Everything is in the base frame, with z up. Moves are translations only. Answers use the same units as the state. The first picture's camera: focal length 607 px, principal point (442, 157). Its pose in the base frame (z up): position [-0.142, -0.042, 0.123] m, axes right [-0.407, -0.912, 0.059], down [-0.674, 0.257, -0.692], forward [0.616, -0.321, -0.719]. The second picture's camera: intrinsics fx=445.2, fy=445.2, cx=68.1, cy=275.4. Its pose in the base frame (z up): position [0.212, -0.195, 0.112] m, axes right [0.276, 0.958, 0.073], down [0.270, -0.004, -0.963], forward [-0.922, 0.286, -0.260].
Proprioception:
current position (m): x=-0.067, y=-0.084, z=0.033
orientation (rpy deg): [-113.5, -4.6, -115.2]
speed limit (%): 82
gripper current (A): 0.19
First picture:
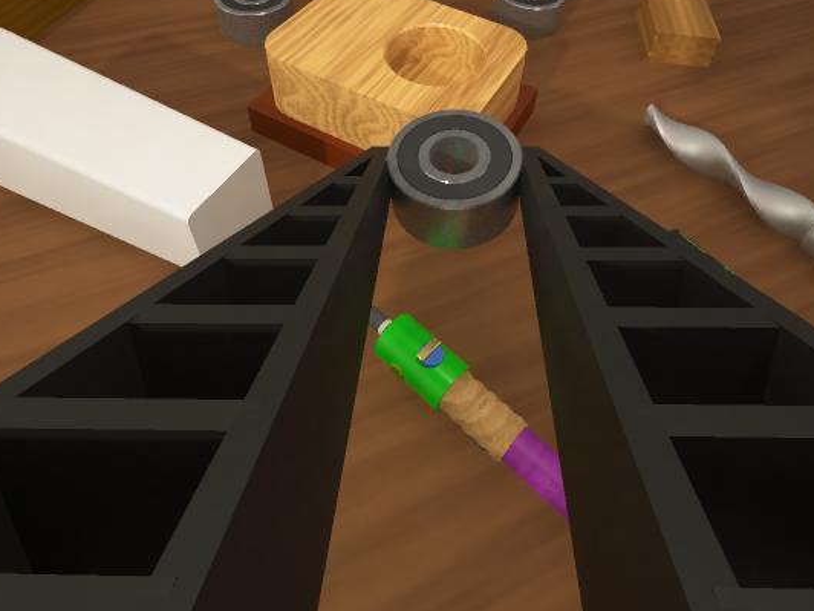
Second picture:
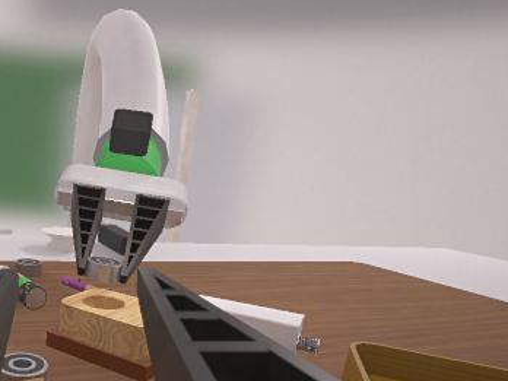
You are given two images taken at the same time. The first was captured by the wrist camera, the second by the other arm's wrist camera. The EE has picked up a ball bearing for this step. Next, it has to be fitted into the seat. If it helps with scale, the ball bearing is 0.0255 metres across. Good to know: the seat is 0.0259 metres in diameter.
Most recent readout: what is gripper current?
0.19 A
